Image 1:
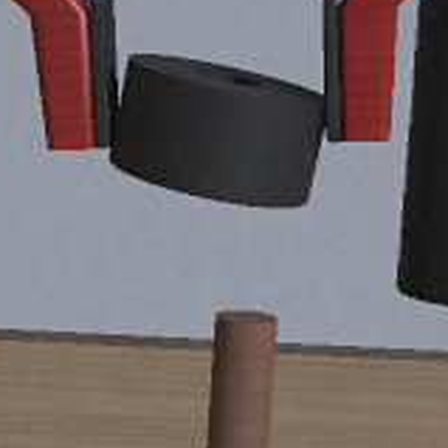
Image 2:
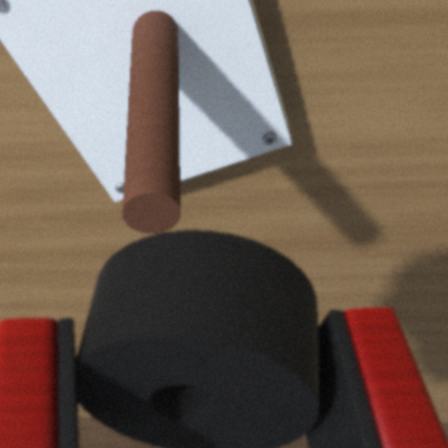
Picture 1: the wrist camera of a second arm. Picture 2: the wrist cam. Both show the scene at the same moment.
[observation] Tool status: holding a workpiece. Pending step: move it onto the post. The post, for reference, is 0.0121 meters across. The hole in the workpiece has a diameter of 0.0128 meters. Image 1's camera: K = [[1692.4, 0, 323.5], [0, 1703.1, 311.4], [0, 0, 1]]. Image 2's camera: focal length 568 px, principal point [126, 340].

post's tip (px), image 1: [246, 316]
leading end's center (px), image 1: [208, 180]
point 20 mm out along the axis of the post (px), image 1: [254, 213]
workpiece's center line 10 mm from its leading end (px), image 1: [219, 127]
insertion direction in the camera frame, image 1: [-0.08, 0.98, 0.20]
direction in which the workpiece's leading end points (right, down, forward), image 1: [-0.22, 0.95, 0.23]
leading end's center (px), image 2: [202, 306]
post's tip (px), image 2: [151, 214]
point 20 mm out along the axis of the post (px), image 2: [149, 294]
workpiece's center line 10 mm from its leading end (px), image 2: [196, 355]
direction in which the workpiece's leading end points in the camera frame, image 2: [0.18, -0.83, 0.54]
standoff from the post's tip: 26.4 mm
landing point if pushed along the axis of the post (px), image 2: [198, 193]
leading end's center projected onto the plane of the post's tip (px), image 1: [199, 320]
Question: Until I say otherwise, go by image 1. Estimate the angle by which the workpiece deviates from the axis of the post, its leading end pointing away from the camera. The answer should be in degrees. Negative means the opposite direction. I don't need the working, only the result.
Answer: 3
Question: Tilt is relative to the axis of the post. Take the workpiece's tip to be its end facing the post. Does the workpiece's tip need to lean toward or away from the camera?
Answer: It needs to lean toward the camera.
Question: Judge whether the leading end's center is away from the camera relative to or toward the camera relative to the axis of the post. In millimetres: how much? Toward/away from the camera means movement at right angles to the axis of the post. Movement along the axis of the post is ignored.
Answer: toward, 6.4 mm
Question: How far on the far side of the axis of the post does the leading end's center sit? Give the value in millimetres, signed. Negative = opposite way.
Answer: -6.4
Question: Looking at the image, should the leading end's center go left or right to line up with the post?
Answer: right
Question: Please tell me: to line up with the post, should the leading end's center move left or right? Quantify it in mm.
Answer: right, 8.9 mm
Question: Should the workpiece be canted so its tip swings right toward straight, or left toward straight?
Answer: Right
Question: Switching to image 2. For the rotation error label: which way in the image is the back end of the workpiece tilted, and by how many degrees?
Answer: Left, 8°
